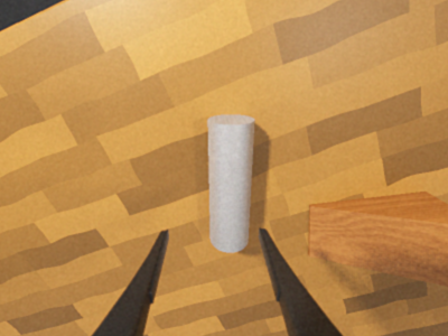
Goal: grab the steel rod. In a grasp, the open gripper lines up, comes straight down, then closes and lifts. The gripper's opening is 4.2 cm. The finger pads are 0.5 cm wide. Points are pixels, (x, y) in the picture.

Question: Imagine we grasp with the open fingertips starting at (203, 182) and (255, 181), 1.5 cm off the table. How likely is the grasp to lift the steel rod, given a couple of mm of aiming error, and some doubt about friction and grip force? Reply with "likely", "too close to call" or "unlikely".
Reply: likely
